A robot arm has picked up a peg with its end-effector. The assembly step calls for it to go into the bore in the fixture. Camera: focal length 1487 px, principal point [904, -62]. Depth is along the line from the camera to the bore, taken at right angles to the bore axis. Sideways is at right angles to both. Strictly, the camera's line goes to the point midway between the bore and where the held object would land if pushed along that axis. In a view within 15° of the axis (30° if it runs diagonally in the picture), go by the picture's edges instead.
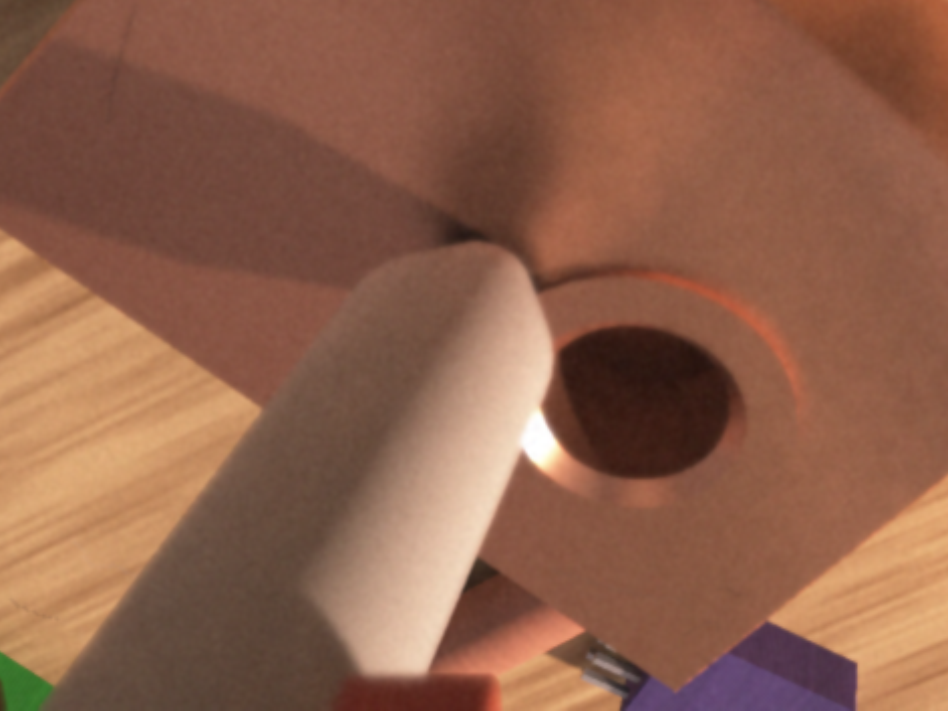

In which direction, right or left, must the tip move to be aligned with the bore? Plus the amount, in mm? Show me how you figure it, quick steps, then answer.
Tip at [479, 289], bore at [630, 417]
Gap along the axis ≈ 0.8 mm
Pushed straight in, it lands at [482, 283]
Its miss has a component of 184.3 px left
Scale that way ≈ 10.51 px/mm
Offset = 184.3 / 10.51 = 17.5 mm
So: right, 17.5 mm

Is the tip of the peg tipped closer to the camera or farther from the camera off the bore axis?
farther

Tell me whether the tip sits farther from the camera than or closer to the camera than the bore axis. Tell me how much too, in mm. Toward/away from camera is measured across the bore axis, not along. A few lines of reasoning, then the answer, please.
Tip at [479, 289], bore at [630, 417]
Gap along the axis ≈ 0.8 mm
Pushed straight in, it lands at [482, 283]
Its miss has a component of 85.5 px closer to the camera
Scale that way ≈ 8.46 px/mm
Offset = 85.5 / 8.46 = 10.1 mm
So: closer, 10.1 mm

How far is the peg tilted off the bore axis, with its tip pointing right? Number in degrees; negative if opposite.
3
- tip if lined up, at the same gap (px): [629, 422]
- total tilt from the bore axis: 8 degrees
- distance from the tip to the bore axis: 20.2 mm
